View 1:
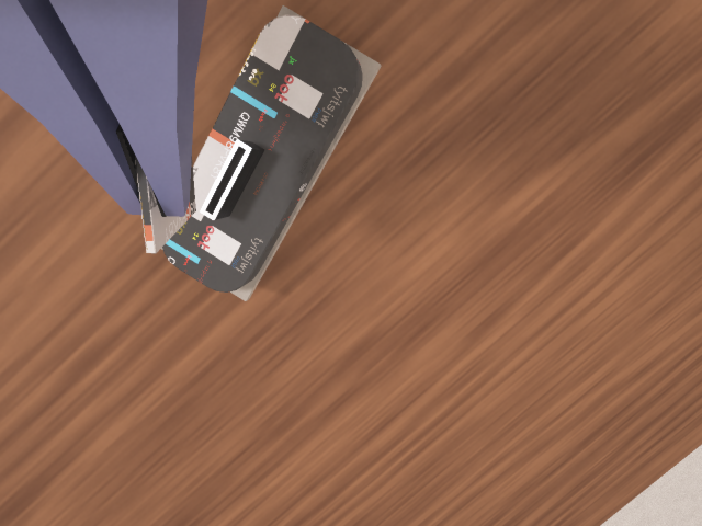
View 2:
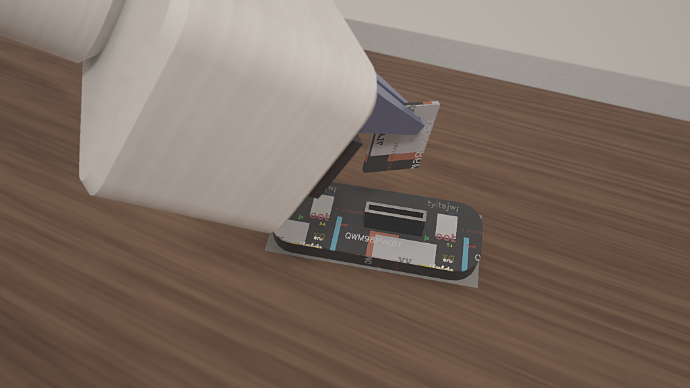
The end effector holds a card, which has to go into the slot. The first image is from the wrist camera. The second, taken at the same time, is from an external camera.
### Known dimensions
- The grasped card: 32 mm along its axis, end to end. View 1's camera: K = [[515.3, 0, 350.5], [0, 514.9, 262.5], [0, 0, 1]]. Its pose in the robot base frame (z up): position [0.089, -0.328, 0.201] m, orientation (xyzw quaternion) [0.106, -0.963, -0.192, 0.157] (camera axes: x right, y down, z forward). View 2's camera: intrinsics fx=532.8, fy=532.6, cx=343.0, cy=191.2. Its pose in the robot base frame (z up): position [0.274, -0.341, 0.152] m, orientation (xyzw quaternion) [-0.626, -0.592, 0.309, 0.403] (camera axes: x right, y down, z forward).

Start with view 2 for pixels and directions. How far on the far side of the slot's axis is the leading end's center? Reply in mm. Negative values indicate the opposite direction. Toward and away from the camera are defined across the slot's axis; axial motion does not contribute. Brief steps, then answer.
View 2: leading end at (390, 168), slot at (395, 211)
View 1: leading end at (189, 168), slot at (225, 180)
Let g be the gap along the axis, d the offset away from view 2's camera, and s the offset to the right in view 2
s ≈ -4.8 mm
In view 2 it looks 16.5 mm out along the axis: 0.53 g + 0.84 d + 0.02 s = 16.5
In view 1 it looks 9.1 mm out along the axis: 0.37 g - 0.77 d + 0.51 s = 9.1
Solving: g = 31.3 mm, d = 0.0 mm
Answer: 0.0

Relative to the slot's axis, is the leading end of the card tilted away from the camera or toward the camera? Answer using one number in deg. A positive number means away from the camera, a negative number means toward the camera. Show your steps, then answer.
Leading end at (390, 168)
30 mm back along its center line: (408, 108)
If it were straight, that would be at (397, 119)
The difference has a component of 14.0 px away from the camera
At about 2.06 px/mm, that's 14.0 / 2.06 = 6.8 mm
Its tail end leans asin(6.8 / 30) = 13° that way, so its leading end points toward the camera
Answer: -13

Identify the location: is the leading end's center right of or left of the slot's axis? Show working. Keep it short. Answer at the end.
Leading end at (390, 168), slot at (395, 211)
Gap along the axis ≈ 31.0 mm
Pushed straight in, it lands at (385, 209)
Its miss has a component of 10.7 px left
Scale that way ≈ 2.22 px/mm
Offset = 10.7 / 2.22 = 4.8 mm
Answer: left

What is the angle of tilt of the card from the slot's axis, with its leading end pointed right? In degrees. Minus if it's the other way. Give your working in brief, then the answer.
Leading end at (390, 168)
30 mm back along its center line: (408, 108)
If it were straight, that would be at (397, 119)
The difference has a component of 9.9 px right
At about 2.78 px/mm, that's 9.9 / 2.78 = 3.6 mm
Its tail end leans asin(3.6 / 30) = 7° that way, so its leading end points left
Answer: -7

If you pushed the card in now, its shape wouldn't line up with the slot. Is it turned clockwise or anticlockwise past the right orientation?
It's turned anticlockwise past it.

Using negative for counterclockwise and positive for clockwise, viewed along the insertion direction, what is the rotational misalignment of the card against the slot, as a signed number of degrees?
-27°
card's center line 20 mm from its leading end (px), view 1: (163, 186)
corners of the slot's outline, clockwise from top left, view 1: (238, 145), (246, 149), (212, 215), (204, 210)
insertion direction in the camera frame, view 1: [0.15, -0.18, 0.97]
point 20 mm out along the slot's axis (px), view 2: (399, 186)
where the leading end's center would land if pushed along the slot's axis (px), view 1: (231, 167)
